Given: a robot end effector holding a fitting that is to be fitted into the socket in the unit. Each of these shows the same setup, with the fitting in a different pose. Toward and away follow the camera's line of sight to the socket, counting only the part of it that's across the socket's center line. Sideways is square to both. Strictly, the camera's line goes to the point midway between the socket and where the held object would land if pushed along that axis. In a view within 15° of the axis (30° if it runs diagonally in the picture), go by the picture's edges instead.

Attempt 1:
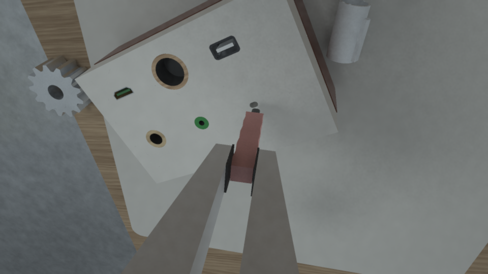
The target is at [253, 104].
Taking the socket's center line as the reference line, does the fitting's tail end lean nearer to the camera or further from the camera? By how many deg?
nearer, 8.7 degrees

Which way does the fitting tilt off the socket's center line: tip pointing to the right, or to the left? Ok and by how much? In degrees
left, 1.4 degrees
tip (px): [256, 110]
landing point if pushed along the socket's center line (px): [258, 103]

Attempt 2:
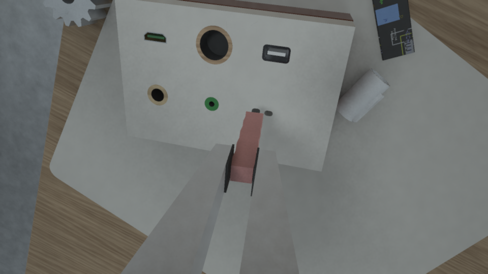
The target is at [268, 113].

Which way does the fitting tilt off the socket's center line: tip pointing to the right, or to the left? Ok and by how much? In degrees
left, 5.5 degrees
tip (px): [256, 110]
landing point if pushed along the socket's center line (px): [261, 99]

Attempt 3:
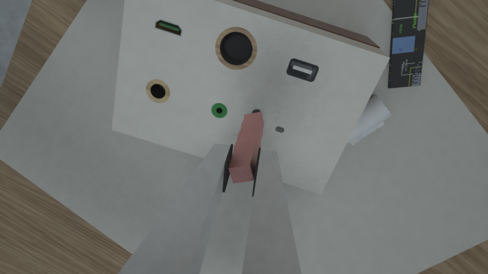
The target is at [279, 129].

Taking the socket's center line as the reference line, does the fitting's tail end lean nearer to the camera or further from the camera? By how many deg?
nearer, 0.5 degrees

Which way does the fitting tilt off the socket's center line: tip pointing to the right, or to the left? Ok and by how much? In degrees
right, 0.3 degrees
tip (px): [256, 111]
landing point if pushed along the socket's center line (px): [256, 110]

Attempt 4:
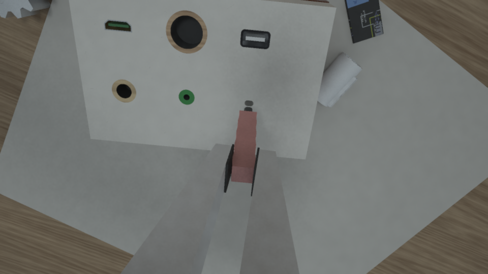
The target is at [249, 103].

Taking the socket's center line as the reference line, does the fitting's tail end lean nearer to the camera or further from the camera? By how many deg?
0.0 degrees

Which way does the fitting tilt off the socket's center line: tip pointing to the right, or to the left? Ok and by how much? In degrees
0.0 degrees
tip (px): [248, 108]
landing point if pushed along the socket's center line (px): [248, 103]

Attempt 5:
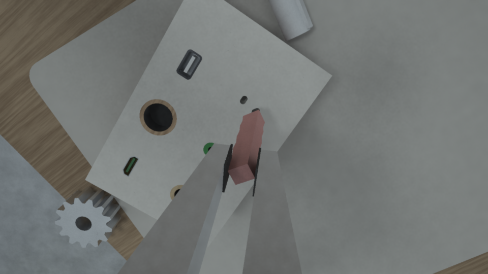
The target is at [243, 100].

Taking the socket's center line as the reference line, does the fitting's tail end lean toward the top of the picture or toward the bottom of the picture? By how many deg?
down, 10.1 degrees

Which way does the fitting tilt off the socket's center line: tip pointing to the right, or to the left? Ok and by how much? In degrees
right, 5.6 degrees
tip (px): [255, 110]
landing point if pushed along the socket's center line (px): [255, 107]

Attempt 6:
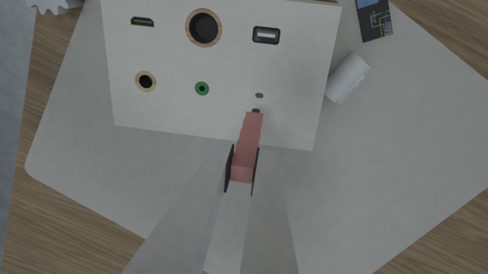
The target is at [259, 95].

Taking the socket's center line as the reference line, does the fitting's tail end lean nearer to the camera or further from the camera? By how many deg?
0.0 degrees

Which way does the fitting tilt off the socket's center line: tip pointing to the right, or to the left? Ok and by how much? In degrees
0.0 degrees
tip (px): [256, 110]
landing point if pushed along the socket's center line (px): [259, 95]

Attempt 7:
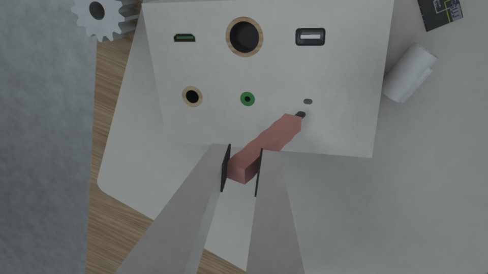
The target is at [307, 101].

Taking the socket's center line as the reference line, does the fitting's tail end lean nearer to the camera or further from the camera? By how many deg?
further, 4.2 degrees

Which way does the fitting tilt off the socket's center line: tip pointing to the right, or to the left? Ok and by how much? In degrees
right, 15.9 degrees
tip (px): [302, 113]
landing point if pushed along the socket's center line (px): [305, 101]

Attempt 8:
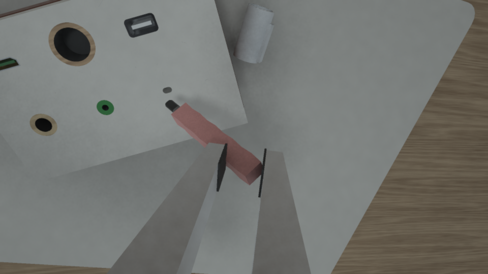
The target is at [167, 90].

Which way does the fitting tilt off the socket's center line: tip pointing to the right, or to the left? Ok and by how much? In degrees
left, 34.4 degrees
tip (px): [168, 102]
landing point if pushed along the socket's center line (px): [170, 87]
